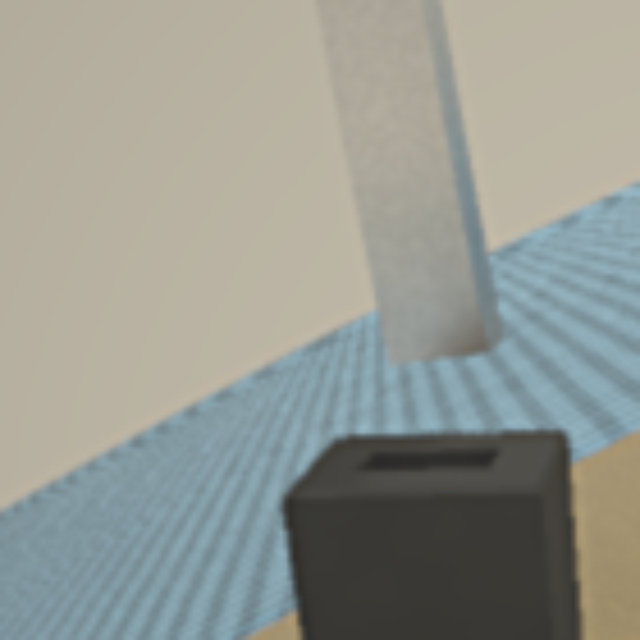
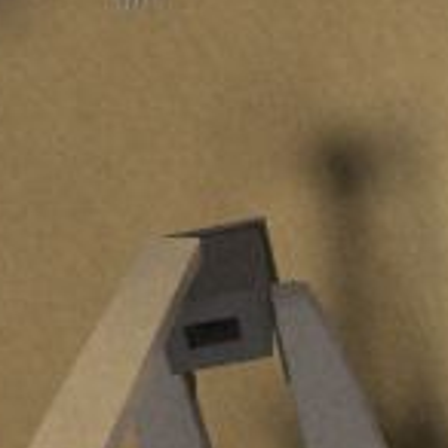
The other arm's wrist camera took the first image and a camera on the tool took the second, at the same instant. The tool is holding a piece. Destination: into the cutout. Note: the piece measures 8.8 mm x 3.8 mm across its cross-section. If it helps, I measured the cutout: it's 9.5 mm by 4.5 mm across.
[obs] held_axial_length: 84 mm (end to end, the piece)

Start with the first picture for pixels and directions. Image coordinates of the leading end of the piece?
x=447, y=352
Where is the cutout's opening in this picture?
x=429, y=458
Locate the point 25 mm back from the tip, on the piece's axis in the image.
x=387, y=48
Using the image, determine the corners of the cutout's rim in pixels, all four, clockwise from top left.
x=372, y=450, x=500, y=447, x=488, y=467, x=356, y=470
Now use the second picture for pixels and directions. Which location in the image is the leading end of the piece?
x=174, y=248
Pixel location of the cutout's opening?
x=212, y=333
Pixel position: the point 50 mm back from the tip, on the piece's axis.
x=96, y=404
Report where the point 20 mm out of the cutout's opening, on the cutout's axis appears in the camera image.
x=206, y=385
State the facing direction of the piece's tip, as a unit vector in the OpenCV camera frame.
[0.12, -0.53, 0.84]
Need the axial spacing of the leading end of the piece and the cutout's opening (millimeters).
3.3 mm
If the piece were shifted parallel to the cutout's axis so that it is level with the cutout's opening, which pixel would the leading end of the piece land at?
x=176, y=242
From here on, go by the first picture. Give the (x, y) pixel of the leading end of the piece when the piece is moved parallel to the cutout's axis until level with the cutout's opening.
x=450, y=391
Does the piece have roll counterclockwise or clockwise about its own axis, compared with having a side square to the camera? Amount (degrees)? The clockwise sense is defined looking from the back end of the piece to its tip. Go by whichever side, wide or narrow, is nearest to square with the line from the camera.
clockwise, 25°
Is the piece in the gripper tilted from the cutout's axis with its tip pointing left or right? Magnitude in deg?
right, 7°
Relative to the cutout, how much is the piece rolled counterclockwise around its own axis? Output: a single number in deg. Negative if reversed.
-10
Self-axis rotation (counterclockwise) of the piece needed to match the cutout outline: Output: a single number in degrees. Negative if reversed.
10
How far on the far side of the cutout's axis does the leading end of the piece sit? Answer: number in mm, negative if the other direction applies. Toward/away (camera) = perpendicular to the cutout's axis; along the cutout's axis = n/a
17.6
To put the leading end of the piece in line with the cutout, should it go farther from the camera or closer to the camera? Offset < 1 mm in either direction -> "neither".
closer
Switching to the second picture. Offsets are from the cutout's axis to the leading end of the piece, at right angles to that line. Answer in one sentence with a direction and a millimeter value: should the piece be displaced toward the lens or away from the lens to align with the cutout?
It should be displaced 15.3 mm away from the lens.
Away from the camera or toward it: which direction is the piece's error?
Toward the camera.
